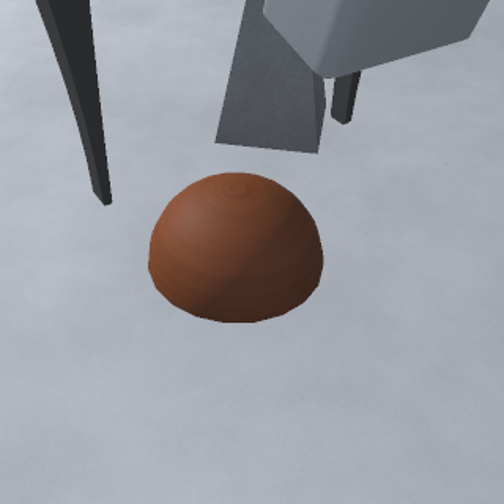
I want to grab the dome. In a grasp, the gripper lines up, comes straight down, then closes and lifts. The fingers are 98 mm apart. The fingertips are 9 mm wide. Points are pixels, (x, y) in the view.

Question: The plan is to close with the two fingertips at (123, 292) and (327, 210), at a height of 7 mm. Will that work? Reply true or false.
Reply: true
